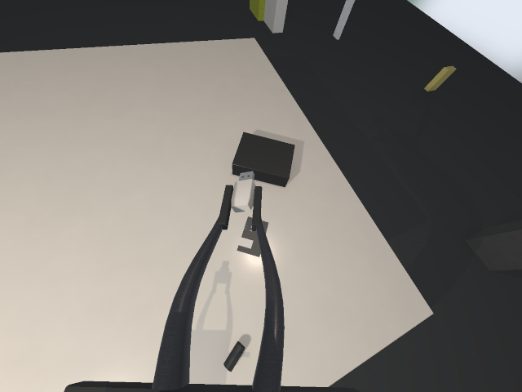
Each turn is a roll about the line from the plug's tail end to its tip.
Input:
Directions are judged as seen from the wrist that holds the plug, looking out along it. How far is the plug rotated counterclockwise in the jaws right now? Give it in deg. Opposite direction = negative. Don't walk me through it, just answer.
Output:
18

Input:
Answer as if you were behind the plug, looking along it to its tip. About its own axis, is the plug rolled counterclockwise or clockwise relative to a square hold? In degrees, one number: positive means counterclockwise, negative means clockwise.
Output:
18

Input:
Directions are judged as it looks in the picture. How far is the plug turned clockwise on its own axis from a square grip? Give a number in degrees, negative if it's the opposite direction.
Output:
-18
